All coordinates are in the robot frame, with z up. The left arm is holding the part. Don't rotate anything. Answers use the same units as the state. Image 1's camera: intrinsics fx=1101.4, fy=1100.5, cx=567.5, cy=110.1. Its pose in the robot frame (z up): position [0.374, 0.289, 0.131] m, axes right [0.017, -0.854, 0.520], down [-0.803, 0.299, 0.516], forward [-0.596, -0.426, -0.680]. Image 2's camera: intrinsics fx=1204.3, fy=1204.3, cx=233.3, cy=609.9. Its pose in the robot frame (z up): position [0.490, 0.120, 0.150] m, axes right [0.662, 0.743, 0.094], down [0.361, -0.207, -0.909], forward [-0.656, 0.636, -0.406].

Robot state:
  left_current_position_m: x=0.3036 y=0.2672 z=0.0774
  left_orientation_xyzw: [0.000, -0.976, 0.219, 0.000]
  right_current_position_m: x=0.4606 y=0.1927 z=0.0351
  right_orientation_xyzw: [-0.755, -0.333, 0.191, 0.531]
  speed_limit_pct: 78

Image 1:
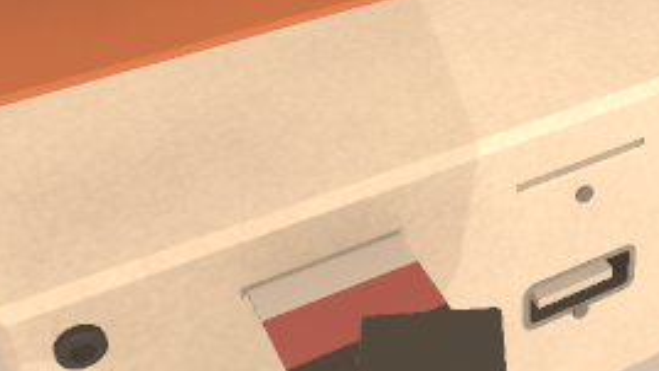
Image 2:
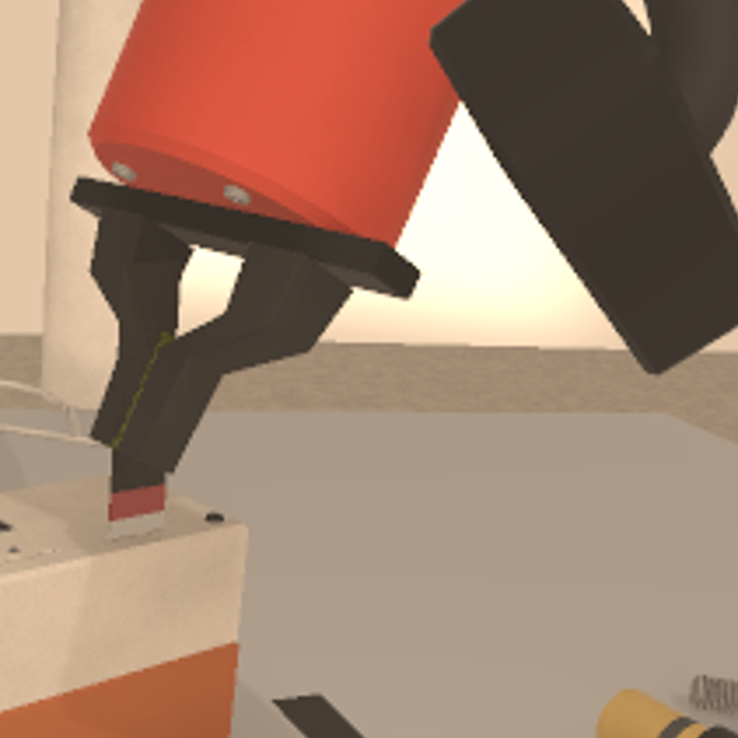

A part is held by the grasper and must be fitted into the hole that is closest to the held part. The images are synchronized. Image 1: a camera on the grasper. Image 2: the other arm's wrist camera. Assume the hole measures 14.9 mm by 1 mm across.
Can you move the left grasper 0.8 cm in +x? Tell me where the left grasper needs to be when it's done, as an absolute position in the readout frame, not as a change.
x=0.3116 y=0.2672 z=0.0774
